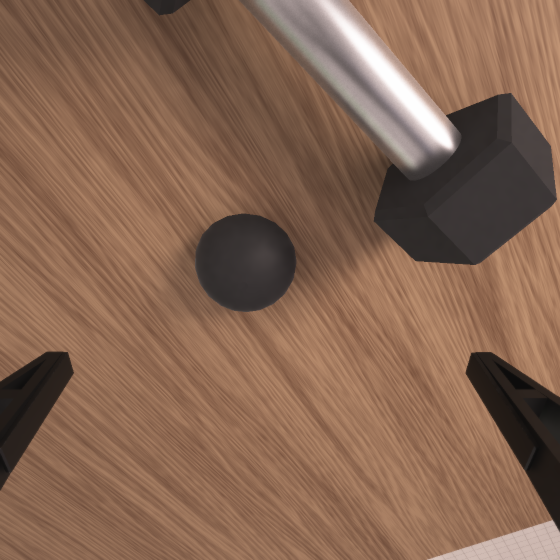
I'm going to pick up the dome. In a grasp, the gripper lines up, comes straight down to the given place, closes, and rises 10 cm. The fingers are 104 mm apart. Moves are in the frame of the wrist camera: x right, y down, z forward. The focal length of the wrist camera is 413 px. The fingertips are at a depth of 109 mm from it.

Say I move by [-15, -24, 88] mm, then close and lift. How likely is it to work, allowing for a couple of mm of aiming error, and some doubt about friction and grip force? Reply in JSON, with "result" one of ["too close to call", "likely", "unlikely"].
{"result": "too close to call"}

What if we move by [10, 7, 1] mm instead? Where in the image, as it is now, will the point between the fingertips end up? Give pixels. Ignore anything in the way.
[308, 387]

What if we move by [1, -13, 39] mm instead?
[275, 304]

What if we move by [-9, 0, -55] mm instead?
[189, 448]

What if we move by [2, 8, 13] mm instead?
[278, 380]

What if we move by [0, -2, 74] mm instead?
[274, 325]

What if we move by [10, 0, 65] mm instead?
[297, 331]

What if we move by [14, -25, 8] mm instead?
[320, 268]

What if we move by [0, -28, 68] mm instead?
[274, 264]
